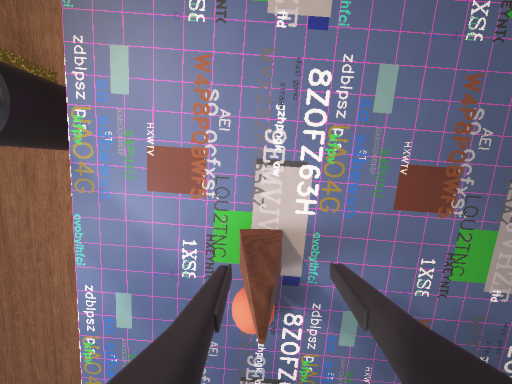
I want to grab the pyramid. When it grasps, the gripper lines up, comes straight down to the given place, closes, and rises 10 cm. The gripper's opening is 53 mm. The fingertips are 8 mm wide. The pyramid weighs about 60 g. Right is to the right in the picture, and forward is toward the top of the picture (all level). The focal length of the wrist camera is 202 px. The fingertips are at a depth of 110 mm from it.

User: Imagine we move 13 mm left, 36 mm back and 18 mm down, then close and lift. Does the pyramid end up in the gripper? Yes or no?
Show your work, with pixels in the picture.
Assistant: Open fingertips: (216, 307) and (297, 306)
Their height above the table: 99 mm
Way in: clear.
The fingers overlap it by 22 mm from their tips.
Width at the pads: 11 mm
Once gripped, the pads press on it about 10° from head-on.
Weight: about 60 g
Center of mass: (260, 263), 3 mm horizontally from the middle of where it's gripped
The pads can hold that.
Answer: Yes
